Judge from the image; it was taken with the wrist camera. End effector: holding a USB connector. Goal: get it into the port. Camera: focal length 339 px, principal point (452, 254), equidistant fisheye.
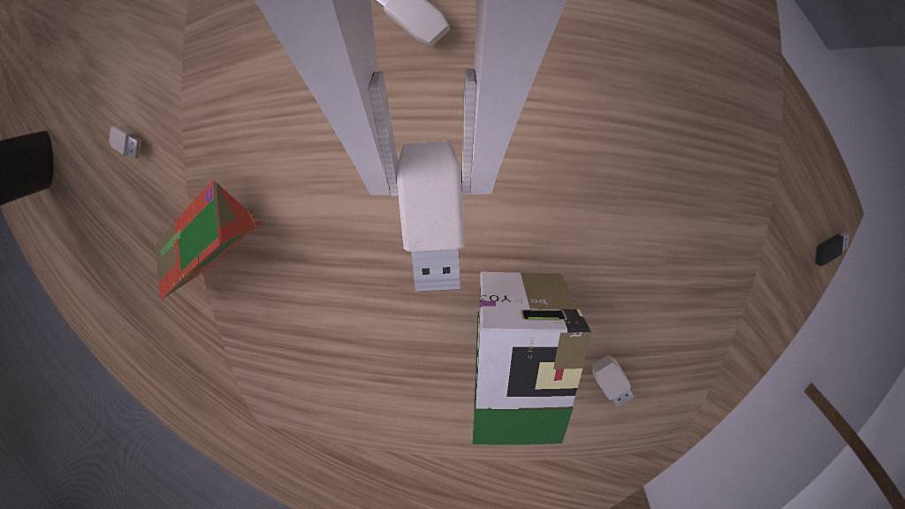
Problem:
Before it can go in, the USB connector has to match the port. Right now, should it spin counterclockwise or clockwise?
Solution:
clockwise

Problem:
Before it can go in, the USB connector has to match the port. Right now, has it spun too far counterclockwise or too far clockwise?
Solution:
counterclockwise

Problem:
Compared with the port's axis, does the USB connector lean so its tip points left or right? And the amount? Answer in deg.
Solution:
right, 3°

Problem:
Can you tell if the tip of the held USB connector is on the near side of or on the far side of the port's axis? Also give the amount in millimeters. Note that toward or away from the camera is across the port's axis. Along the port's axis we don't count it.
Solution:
near side, 10 mm

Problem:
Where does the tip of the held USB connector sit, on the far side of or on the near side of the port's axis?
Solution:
near side
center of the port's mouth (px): (543, 314)
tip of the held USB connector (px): (438, 287)
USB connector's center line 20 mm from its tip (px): (432, 214)
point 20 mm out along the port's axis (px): (551, 253)
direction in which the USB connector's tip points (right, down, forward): [0.06, 0.94, 0.33]
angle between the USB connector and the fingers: 41°
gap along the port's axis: 12 mm
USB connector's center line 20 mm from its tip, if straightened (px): (436, 214)
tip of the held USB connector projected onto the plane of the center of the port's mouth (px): (438, 325)
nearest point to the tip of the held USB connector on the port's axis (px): (548, 278)
